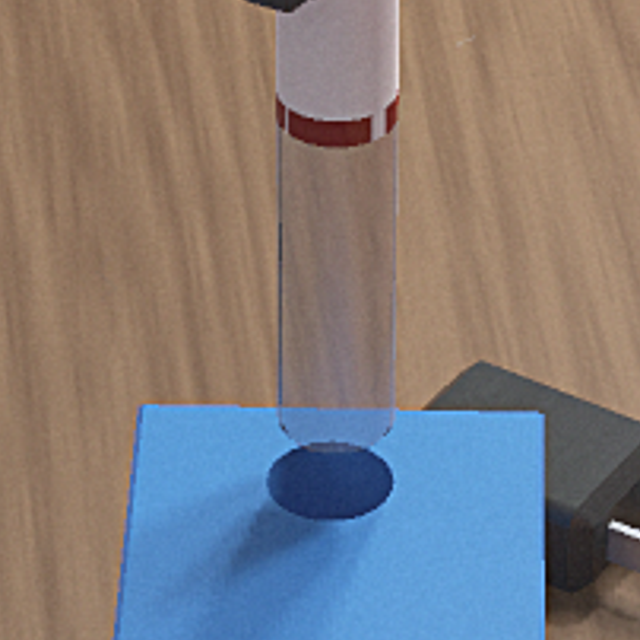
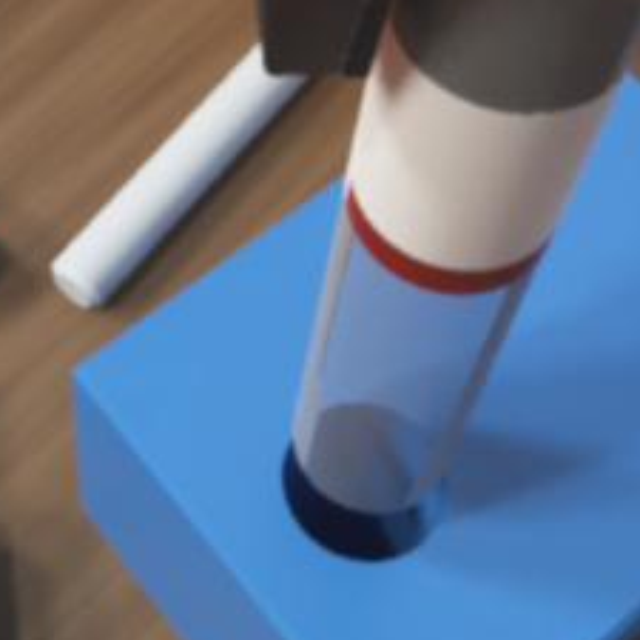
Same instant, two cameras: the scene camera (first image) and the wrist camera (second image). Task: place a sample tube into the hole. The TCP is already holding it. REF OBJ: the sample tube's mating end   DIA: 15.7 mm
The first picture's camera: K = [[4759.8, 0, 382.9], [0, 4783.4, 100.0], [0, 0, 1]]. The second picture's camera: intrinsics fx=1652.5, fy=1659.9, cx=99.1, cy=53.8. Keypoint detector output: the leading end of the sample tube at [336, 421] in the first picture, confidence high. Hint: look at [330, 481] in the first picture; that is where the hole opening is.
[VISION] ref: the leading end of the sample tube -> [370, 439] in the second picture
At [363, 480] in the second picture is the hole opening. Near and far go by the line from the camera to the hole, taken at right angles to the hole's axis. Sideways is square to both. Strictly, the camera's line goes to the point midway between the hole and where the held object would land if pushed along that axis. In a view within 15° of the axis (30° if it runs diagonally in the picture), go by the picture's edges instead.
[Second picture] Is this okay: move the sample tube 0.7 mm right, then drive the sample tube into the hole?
Yes. It's already straight, so go ahead.
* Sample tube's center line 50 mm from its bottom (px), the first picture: [336, 110]
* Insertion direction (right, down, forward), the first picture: [-0.01, 0.83, 0.56]
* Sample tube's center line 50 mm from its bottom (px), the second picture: [450, 197]
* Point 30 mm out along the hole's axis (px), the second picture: [402, 366]
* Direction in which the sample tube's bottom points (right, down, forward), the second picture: [0.02, 0.55, 0.83]
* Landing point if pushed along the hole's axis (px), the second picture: [358, 474]
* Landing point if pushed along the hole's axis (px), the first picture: [336, 481]
